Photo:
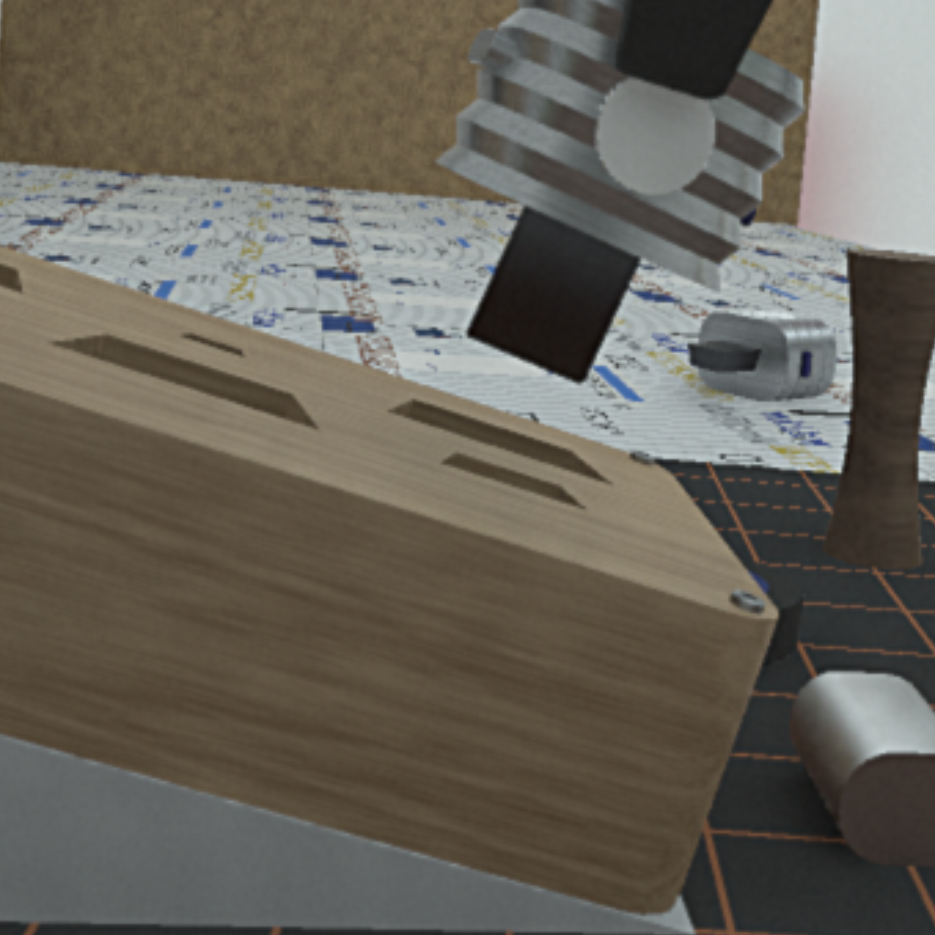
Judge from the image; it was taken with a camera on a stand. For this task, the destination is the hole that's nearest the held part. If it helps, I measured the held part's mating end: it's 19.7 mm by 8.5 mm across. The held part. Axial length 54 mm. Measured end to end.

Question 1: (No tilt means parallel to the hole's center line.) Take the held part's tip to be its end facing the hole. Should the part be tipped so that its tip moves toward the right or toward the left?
Its tip should move toward the right.

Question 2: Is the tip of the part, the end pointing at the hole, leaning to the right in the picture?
No

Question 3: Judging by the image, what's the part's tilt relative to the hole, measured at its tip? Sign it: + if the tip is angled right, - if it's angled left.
-5.3°

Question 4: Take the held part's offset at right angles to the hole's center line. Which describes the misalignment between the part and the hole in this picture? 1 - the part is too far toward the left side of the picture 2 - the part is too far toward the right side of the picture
1

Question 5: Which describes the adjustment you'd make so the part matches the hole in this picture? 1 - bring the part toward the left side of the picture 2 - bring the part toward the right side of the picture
2

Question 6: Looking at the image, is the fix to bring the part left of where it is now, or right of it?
The fix is to bring it right.
